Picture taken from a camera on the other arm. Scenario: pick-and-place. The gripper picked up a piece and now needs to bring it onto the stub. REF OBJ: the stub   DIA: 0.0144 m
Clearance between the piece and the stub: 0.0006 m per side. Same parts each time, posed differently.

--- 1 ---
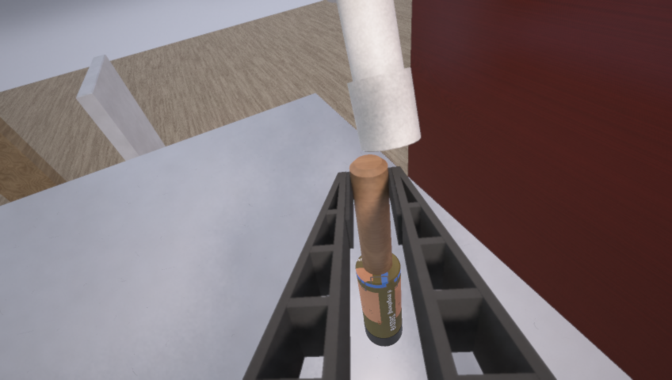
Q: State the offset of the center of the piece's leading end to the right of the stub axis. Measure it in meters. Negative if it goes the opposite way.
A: 0.0085
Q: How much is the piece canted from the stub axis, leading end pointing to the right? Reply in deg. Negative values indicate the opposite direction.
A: 7.0
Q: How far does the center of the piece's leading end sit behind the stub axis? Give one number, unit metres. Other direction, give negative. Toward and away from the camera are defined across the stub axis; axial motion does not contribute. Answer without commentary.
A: 0.0023
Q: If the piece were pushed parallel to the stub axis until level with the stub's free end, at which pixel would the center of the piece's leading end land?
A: (390, 156)

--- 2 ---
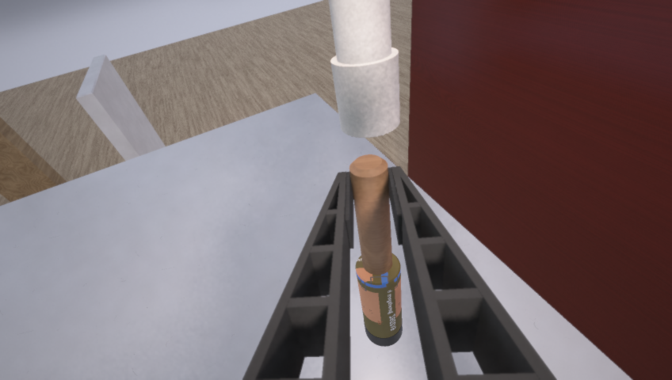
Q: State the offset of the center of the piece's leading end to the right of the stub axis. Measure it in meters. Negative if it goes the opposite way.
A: 0.0019
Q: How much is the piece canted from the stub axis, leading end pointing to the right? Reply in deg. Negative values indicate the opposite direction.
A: 0.3
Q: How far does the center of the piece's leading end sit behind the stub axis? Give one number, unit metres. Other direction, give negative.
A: 0.0068
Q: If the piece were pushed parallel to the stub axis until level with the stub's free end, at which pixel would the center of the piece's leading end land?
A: (372, 151)

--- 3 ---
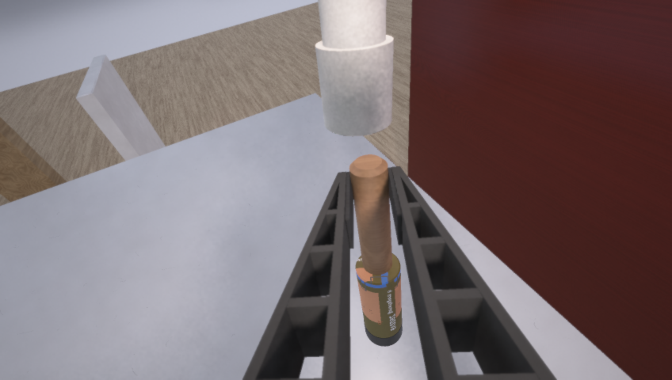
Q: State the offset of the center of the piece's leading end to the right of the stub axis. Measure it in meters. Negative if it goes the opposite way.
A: -0.0021
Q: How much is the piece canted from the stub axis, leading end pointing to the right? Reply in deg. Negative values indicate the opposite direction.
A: -3.1
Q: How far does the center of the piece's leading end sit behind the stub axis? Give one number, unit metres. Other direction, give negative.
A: -0.0049
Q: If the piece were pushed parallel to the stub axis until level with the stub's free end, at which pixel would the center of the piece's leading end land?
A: (363, 169)

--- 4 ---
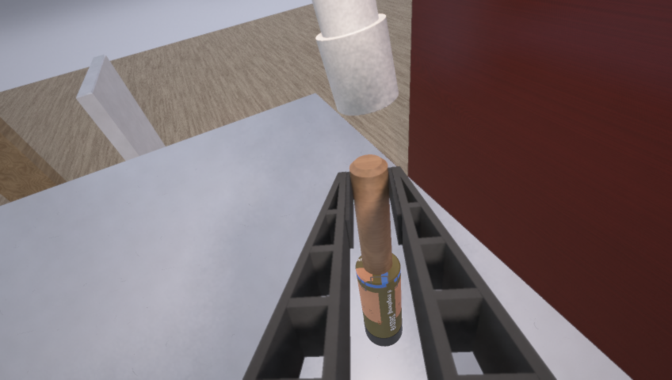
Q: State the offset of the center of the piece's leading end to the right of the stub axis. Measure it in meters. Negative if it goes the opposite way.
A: 0.0017
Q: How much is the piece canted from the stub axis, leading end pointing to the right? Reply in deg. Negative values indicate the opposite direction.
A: 8.0
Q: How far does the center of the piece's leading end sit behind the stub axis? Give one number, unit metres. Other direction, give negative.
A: 0.0058
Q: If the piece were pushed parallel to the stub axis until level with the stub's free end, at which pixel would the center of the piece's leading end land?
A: (371, 153)

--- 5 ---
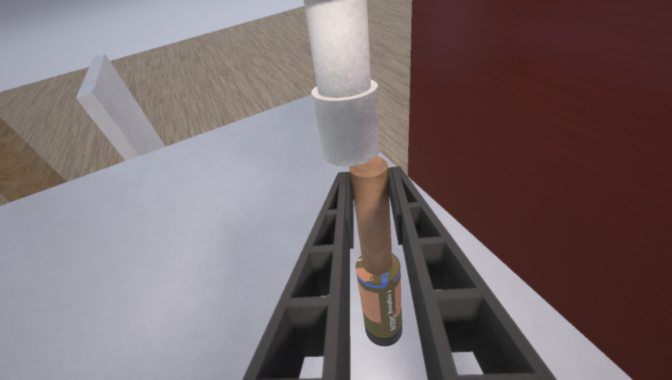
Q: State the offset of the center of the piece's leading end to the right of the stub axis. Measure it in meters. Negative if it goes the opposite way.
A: -0.0059
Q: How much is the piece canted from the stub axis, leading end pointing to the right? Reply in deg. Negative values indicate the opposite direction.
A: -1.4
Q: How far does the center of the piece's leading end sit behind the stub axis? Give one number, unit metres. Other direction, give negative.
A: 0.0025
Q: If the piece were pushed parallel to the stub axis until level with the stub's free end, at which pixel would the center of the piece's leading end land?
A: (351, 160)

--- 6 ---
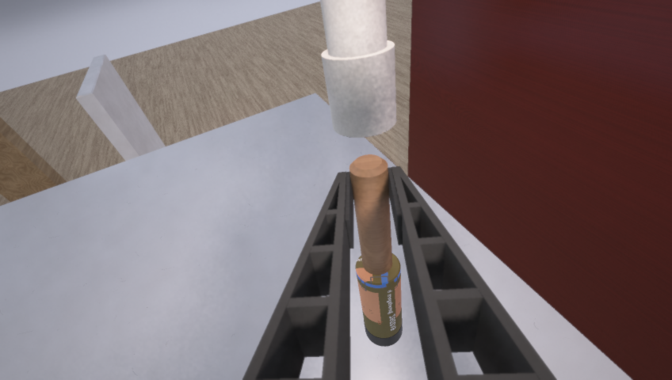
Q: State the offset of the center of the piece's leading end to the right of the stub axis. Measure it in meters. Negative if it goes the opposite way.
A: 0.0000
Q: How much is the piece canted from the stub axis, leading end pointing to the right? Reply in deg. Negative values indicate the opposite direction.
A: 0.0
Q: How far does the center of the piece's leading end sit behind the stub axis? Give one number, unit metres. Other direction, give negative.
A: 0.0000
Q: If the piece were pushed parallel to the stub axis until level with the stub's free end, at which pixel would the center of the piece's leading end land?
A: (367, 161)

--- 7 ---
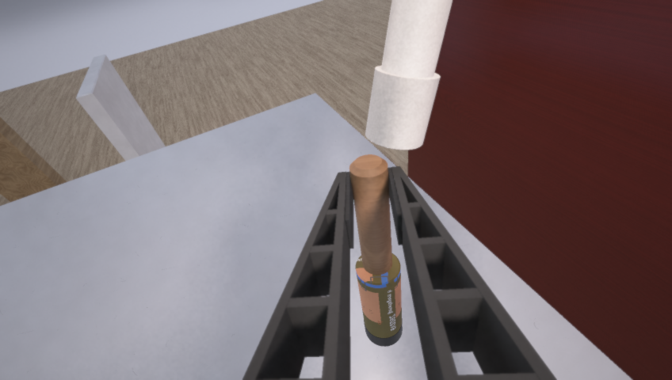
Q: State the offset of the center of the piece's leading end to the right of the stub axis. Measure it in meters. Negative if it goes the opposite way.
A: 0.0100
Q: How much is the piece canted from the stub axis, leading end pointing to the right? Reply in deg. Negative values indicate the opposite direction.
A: -12.8
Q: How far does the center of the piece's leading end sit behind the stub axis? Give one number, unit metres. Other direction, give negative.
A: 0.0069
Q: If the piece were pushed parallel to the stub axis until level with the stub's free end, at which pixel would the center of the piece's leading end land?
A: (394, 150)

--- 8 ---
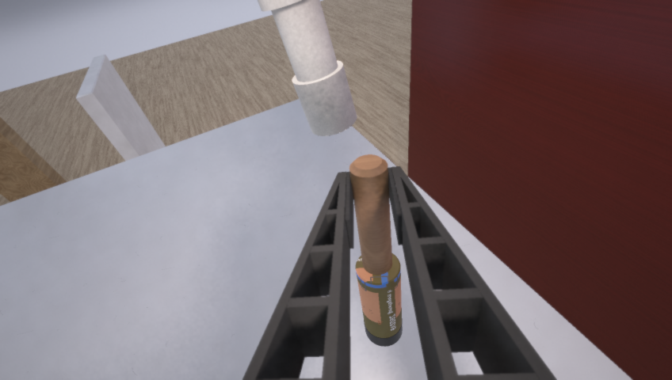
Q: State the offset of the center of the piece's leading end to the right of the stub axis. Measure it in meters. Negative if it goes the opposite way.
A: -0.0116
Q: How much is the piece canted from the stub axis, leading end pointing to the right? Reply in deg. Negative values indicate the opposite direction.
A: 8.1
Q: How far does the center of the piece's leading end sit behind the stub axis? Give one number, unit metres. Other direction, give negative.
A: 0.0313
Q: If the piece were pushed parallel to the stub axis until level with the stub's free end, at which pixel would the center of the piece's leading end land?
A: (334, 129)
